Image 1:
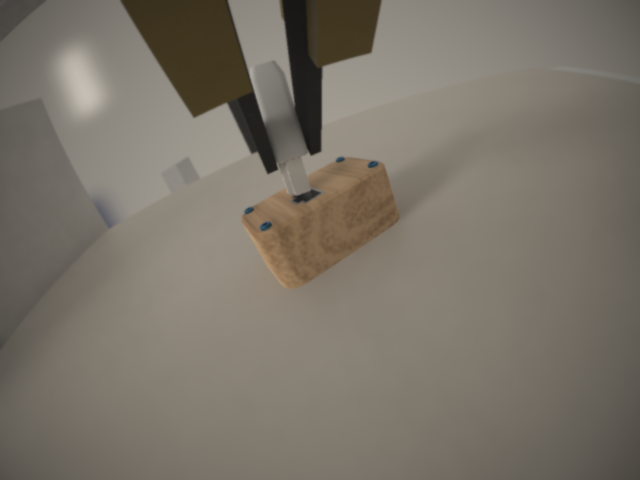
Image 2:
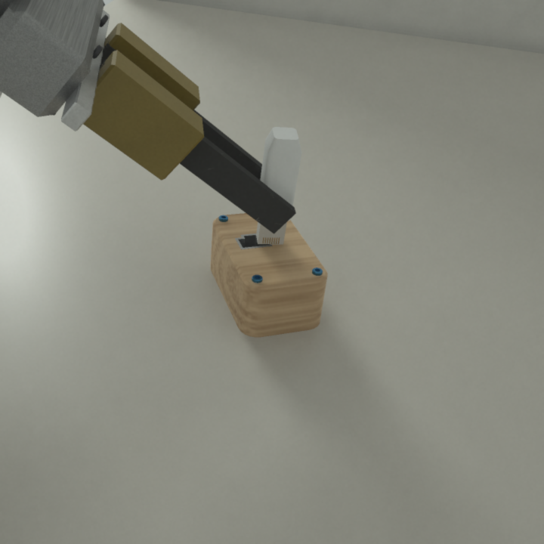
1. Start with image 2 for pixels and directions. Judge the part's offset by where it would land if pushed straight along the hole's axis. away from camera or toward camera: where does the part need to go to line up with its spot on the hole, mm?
toward camera, 2 mm
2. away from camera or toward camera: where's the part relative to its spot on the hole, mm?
away from camera, 2 mm
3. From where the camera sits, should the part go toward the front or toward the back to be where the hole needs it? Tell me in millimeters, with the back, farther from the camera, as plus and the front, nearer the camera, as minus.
-2 mm
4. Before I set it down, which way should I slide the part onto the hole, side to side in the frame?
Left
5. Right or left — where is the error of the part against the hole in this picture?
Right
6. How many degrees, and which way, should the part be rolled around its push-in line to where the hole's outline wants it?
11.9° counterclockwise.
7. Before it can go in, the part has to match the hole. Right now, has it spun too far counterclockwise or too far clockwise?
clockwise
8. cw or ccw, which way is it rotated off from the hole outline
cw
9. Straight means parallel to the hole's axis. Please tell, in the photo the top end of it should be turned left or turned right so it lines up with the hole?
left
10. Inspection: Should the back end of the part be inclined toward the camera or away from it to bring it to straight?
The back end should be inclined 6.4° away from the camera.
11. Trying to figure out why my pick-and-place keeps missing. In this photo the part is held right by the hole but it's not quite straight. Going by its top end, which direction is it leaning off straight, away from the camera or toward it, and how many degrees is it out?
Toward the camera, 6.4°
